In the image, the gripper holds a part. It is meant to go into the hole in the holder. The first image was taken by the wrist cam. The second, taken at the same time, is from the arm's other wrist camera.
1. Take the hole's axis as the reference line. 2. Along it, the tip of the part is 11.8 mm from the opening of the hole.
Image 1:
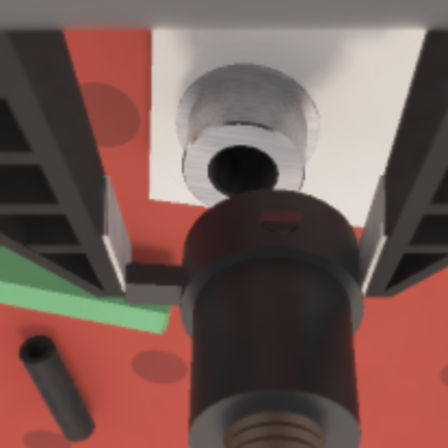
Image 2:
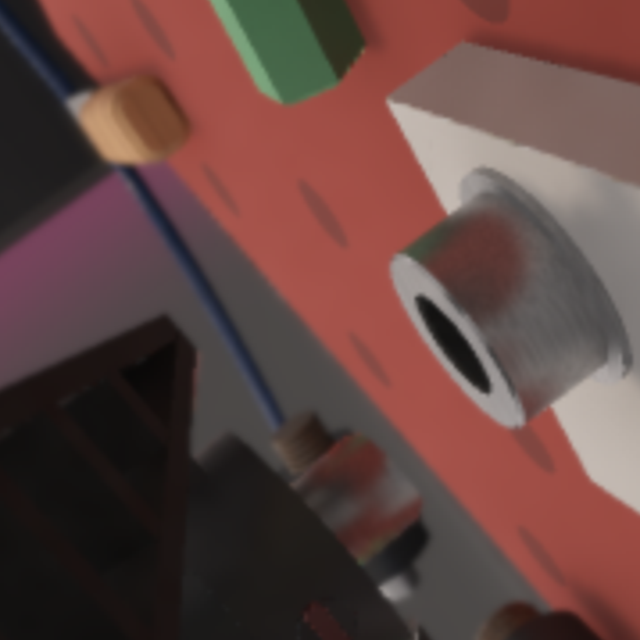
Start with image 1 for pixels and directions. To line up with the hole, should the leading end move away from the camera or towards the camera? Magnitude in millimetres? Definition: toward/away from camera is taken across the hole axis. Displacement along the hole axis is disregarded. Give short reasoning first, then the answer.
Image 1: leading end at (269, 214), hole at (243, 173)
Image 2: leading end at (390, 469), hole at (453, 344)
Let g be the gap along the axis, d the offset away from image 1's camera, and s the offset to the right in image 1
s ≈ 4.8 mm
In image 1 it looks 5.5 mm out along the axis: 0.68 g + 0.73 d - 0.02 s = 5.5
In image 2 it looks 11.3 mm out along the axis: 0.98 g + 0.19 d + 0.1 s = 11.3
Solving: g = 11.7 mm, d = -3.2 mm
Answer: Away, 3.2 mm
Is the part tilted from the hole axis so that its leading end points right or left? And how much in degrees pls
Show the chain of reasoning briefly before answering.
Leading end at (269, 214)
30 mm back along its center line: (273, 370)
If it were straight, that would be at (256, 375)
The difference has a component of 15.7 px right
At about 7.4 px/mm, that's 15.7 / 7.4 = 2.1 mm
Its back end leans asin(2.1 / 30) = 4° that way, so its leading end points left
Answer: Left, 4°
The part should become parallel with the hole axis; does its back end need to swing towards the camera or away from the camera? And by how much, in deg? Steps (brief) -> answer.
If it were straight, the part would be seen about 45° from end-on
It's seen about 42° from end-on
Its back end leans 45 - 42 = 3° towards the camera, so its leading end points away from the camera
Answer: Away, 3°
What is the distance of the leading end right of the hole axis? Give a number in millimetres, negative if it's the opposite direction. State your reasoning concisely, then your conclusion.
Leading end at (269, 214), hole at (243, 173)
Gap along the axis ≈ 11.8 mm
Pushed straight in, it lands at (274, 160)
Its miss has a component of 30.0 px right
Scale that way ≈ 6.29 px/mm
Offset = 30.0 / 6.29 = 4.8 mm
Answer: +4.8
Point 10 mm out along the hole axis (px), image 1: (238, 219)
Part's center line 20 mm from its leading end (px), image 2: (228, 613)
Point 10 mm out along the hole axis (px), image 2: (367, 408)
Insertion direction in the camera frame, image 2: [0.80, -0.60, 0.05]
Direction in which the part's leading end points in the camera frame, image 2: [0.75, -0.66, 0.06]
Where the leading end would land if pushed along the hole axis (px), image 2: (491, 393)
